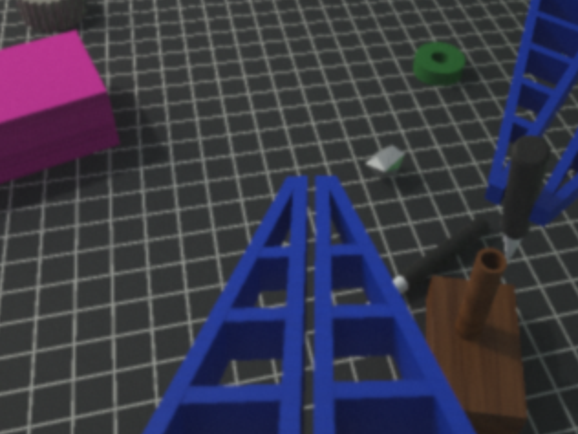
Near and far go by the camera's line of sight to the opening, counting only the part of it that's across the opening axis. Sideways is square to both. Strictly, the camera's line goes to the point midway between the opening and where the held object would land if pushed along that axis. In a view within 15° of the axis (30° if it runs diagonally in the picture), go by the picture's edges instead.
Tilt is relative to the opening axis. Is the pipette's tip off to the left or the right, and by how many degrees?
The right, 3°
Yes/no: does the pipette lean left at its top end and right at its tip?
yes
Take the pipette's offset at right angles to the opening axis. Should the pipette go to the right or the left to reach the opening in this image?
The left
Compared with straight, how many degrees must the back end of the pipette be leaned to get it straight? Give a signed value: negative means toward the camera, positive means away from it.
+22°
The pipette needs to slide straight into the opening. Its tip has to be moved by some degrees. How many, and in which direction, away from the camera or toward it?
22 degrees, toward the camera.
